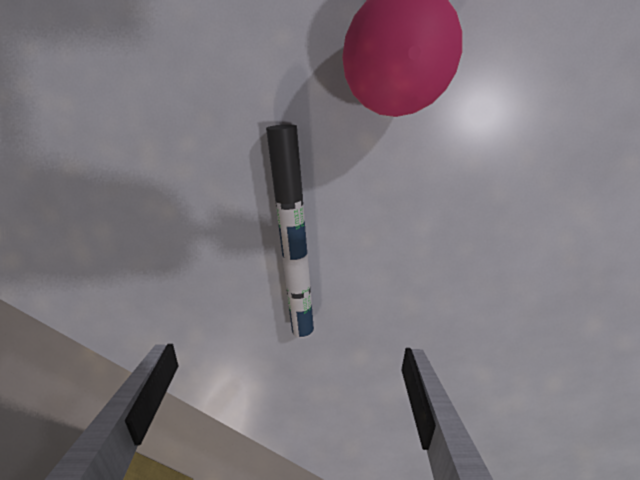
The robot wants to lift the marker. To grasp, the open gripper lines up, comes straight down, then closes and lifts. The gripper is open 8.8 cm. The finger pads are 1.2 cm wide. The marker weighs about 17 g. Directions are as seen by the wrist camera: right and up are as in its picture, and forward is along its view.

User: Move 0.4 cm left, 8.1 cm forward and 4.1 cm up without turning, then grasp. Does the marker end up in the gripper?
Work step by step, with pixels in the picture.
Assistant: Open fingertips: (226, 244) and (364, 247)
Their height above the table: 0.4 cm
Way in: clear.
The fingers overlap it by 1.2 cm from their tips.
Width at the pads: 1.6 cm
Once gripped, the pads press on it head-on.
Weight: about 17 g
Center of mass: (293, 244), 0.4 cm horizontally from the middle of where it's gripped
The pads can hold that.
Answer: Yes
